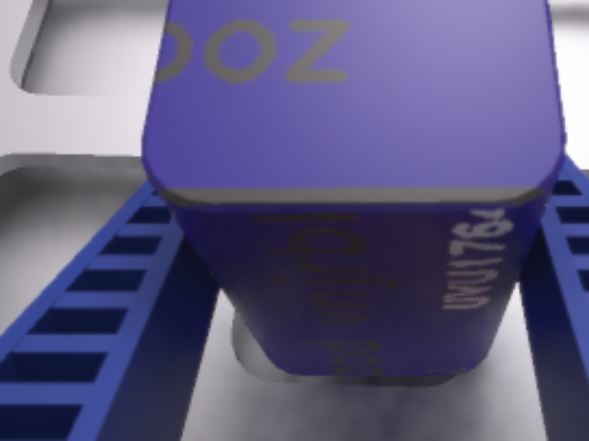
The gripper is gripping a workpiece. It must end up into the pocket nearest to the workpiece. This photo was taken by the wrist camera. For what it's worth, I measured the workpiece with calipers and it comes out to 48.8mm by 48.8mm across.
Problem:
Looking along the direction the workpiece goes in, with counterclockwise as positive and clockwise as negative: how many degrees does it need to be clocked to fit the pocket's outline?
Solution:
-2°

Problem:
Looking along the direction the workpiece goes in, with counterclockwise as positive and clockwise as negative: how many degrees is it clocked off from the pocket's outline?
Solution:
2°

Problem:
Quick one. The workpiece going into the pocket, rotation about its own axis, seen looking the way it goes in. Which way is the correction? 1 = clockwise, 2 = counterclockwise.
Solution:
1

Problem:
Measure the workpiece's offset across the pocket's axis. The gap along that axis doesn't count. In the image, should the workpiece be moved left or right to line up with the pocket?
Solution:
Left
